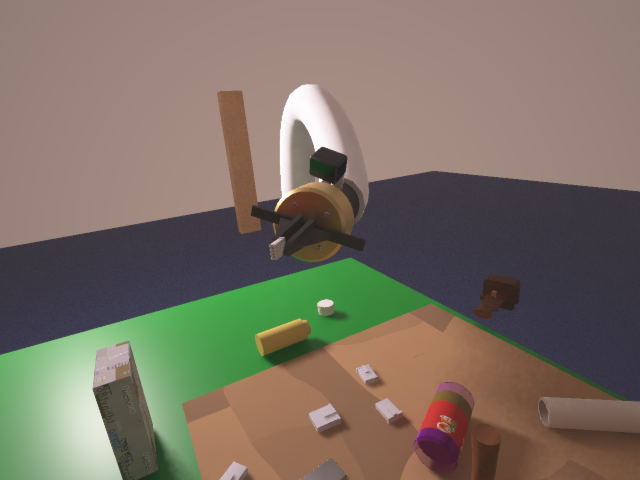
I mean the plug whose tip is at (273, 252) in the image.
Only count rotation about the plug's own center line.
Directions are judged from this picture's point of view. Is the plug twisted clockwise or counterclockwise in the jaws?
counterclockwise
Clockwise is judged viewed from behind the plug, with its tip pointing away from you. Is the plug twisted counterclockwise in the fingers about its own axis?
no
